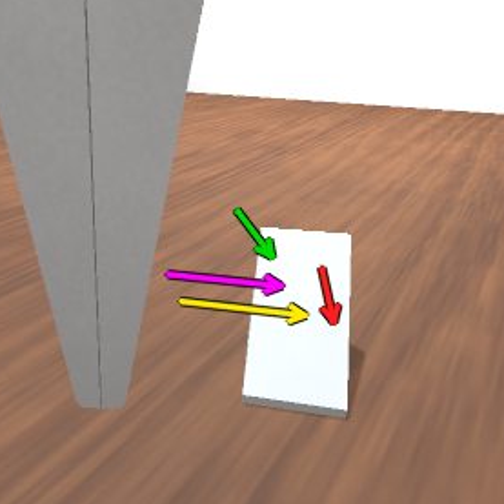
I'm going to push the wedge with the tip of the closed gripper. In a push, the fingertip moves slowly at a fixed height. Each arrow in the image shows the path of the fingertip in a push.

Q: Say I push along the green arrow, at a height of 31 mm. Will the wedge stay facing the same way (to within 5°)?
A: No.
